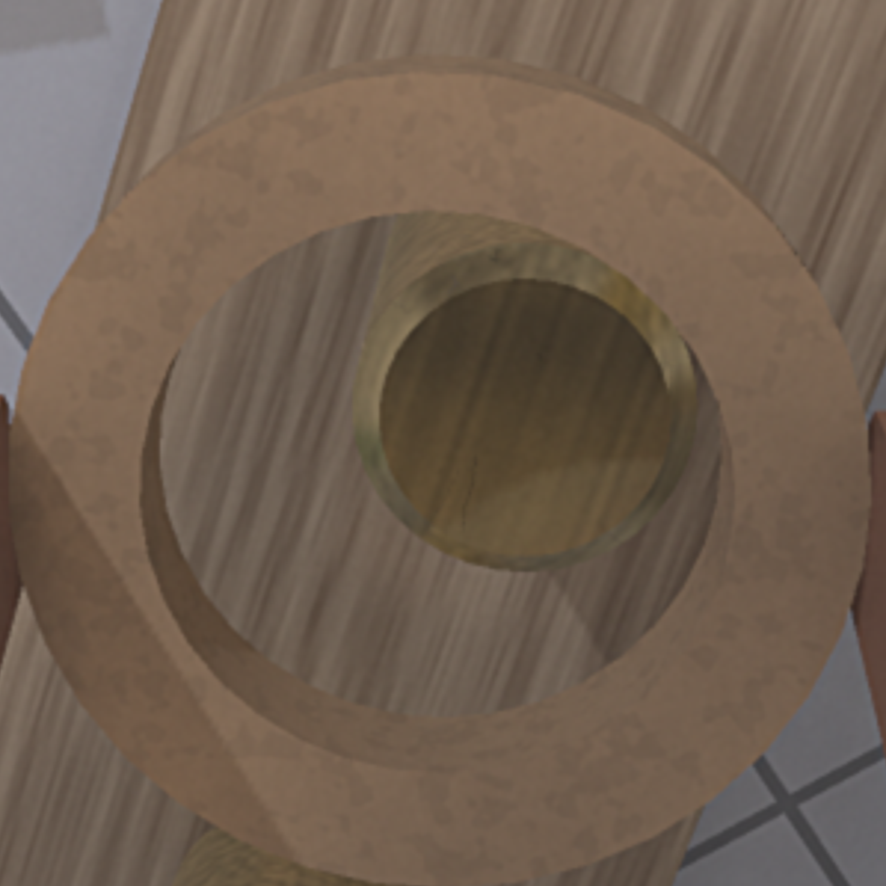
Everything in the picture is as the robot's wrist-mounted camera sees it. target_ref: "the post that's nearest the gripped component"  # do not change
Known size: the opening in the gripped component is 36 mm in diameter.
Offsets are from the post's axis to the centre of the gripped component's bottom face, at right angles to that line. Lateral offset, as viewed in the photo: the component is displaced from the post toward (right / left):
Left
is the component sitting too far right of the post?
no
